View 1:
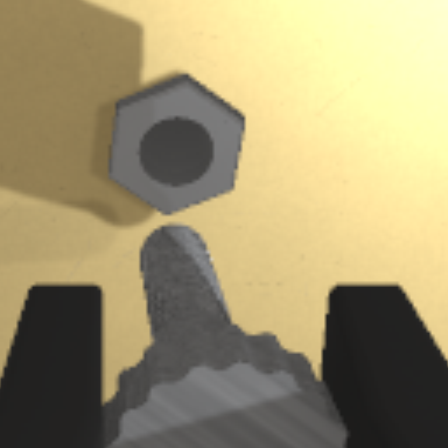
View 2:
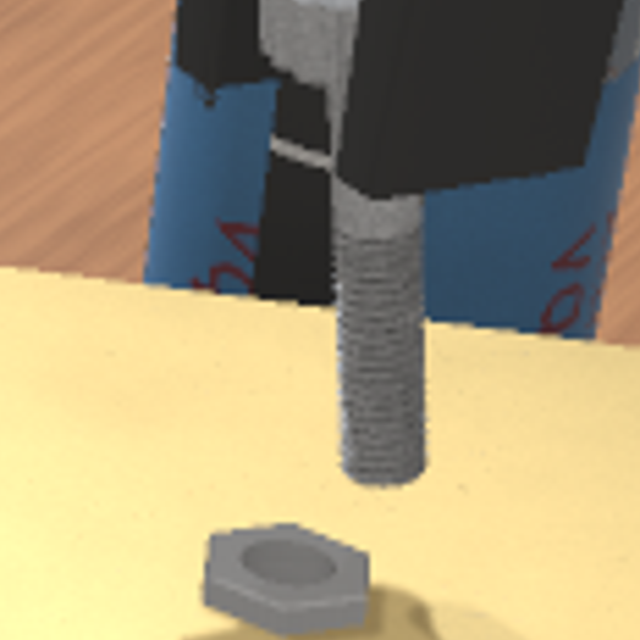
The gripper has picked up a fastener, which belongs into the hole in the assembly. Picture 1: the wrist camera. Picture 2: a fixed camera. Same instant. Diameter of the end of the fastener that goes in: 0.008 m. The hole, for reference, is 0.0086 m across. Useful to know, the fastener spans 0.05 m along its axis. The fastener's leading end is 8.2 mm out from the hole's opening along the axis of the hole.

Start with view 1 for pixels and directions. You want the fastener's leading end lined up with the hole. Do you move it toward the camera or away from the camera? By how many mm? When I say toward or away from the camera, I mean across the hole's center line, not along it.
toward, 8.8 mm
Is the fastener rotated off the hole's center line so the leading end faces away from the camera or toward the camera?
away
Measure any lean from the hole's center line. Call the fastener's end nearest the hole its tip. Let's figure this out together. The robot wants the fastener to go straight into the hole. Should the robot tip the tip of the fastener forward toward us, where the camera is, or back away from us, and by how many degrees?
Forward toward us, 9 degrees.
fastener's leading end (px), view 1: x=173, y=256
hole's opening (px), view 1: x=176, y=152
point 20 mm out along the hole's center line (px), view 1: x=186, y=236
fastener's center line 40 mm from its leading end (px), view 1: x=213, y=419
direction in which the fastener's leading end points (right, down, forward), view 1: [-0.03, -0.34, 0.94]
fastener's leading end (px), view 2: x=383, y=467
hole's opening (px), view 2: x=288, y=562
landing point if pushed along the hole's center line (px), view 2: x=371, y=548
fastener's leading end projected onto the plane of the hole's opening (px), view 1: x=170, y=221
